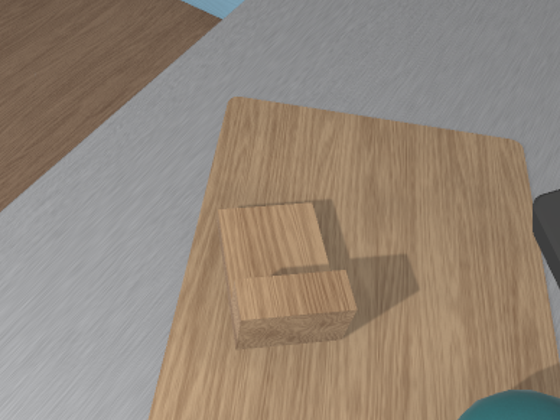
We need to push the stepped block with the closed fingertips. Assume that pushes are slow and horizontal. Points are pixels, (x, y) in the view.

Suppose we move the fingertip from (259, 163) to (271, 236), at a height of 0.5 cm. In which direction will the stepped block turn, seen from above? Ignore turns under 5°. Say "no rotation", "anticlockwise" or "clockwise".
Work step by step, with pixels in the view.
In the view, it goes mostly down.
The center of mass is at (281, 281). Projected to the push's height, it's at (279, 288).
The push's line passes through the center of mass.
Pushing down, through the center of mass, slides it with almost no turn.
Answer: no rotation
